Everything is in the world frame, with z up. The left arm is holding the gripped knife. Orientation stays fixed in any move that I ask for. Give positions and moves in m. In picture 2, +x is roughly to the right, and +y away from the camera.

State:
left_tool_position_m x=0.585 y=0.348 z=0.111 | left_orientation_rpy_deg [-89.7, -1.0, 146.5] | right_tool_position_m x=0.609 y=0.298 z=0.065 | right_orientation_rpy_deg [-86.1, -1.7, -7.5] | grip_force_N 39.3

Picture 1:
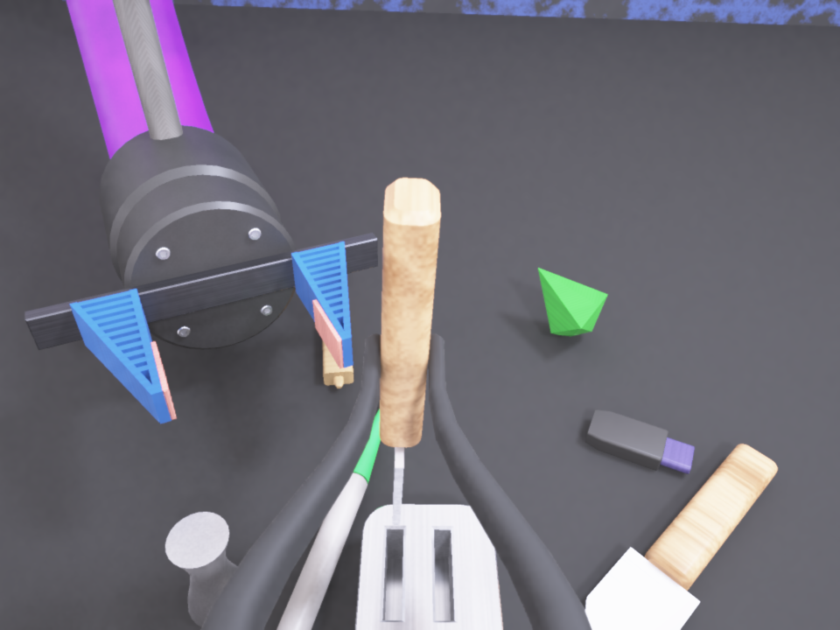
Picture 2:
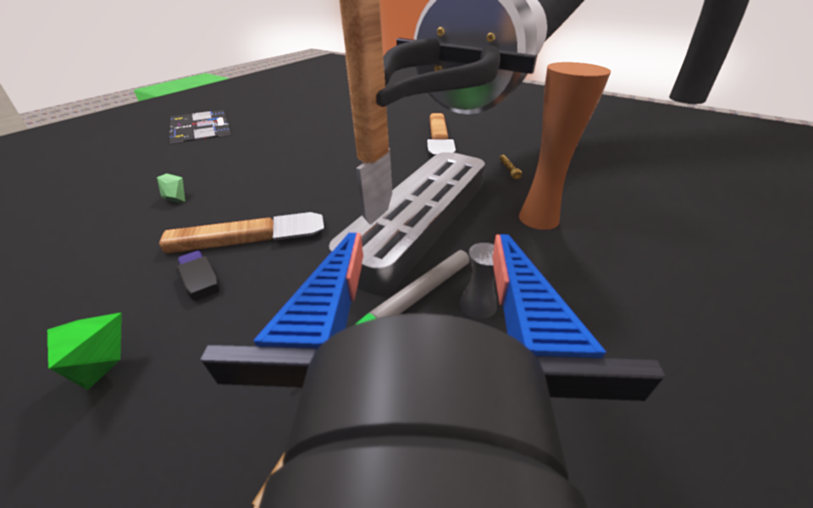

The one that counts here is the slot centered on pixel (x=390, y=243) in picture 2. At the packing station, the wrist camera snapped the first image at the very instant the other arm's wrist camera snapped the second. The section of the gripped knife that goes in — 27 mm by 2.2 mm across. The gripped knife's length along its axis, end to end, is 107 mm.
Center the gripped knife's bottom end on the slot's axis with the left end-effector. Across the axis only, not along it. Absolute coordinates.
x=0.592 y=0.356 z=0.111

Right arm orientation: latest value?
[-86.1, -1.7, -7.5]
